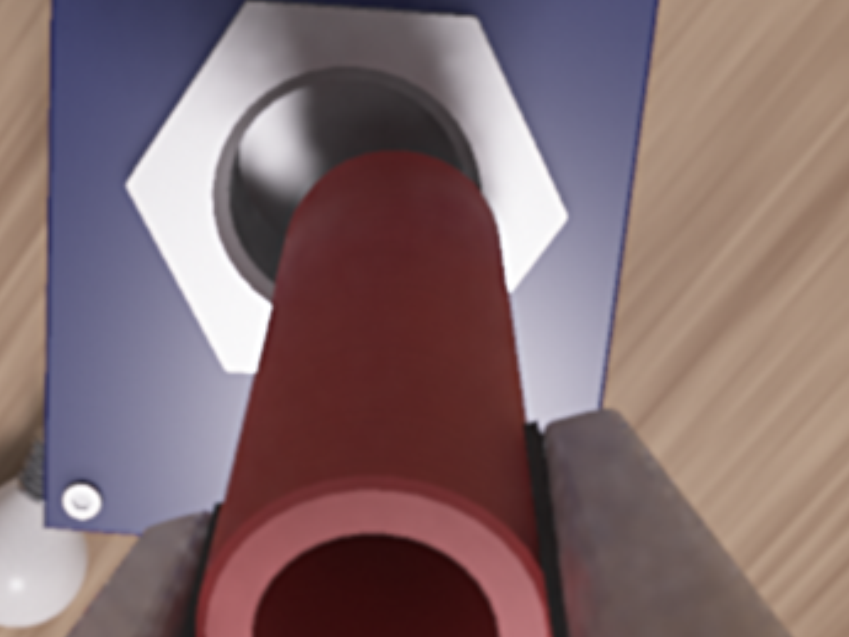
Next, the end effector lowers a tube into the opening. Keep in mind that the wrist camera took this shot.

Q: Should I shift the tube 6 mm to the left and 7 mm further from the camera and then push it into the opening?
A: No. That move goes the wrong way. Move the tube 6 mm to the left and 7 mm nearer to the camera. Then guide it straight in.
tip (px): (393, 256)
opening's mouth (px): (346, 201)
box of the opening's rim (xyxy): [227, 83, 466, 313]
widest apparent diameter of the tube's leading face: 218 px
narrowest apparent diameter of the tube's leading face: 205 px
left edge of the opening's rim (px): (227, 202)
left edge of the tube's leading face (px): (285, 256)
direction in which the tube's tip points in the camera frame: [0.07, -0.37, 0.93]
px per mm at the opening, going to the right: 8.1
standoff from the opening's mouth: 1 mm
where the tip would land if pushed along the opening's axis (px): (393, 255)
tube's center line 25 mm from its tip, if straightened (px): (397, 326)
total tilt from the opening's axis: 2 deg
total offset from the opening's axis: 9 mm
